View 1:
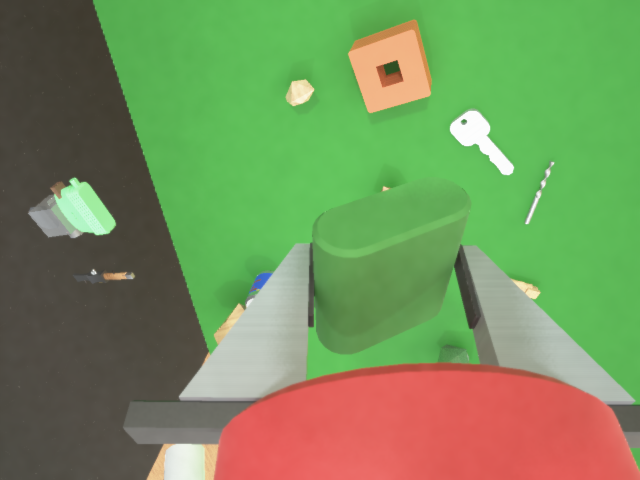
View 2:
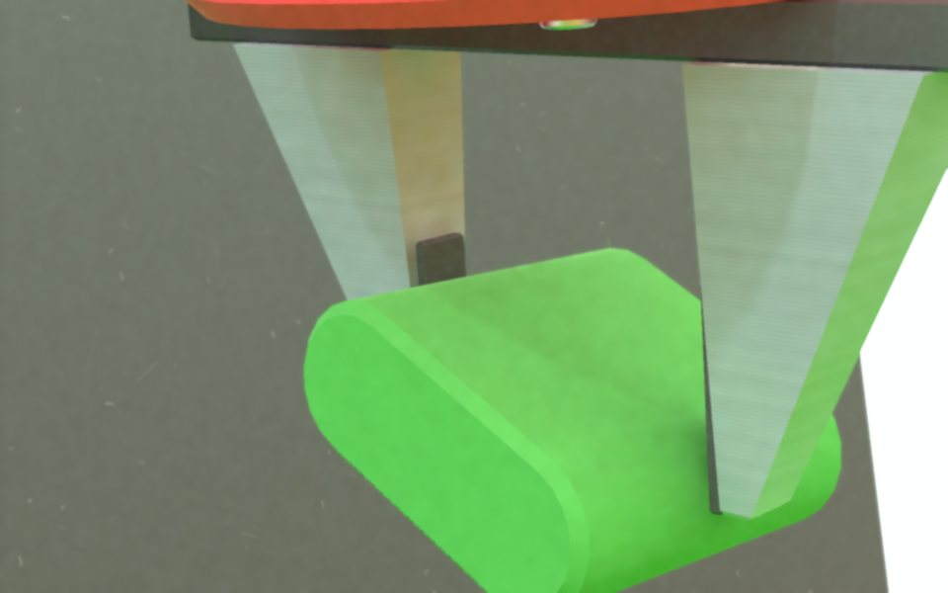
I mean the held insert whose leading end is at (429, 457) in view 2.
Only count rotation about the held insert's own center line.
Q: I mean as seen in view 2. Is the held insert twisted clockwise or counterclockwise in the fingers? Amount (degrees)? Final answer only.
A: Clockwise, 26 deg
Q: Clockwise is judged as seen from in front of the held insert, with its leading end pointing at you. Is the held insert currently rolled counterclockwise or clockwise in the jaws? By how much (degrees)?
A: Clockwise, 26 deg
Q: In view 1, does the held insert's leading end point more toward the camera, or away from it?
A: Away
